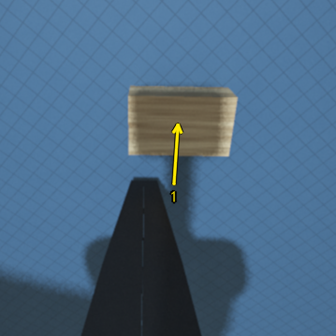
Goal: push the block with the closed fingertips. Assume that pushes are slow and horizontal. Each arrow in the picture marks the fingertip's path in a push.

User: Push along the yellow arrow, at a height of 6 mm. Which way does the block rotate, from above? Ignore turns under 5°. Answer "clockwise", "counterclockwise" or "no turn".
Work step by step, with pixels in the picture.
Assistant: The push goes from (174, 184) to (177, 124).
In the picture, it goes mostly up.
The center of mass is at (178, 120).
The push's line passes through the center of mass.
Pushing up, through the center of mass, slides it with almost no turn.
Answer: no turn
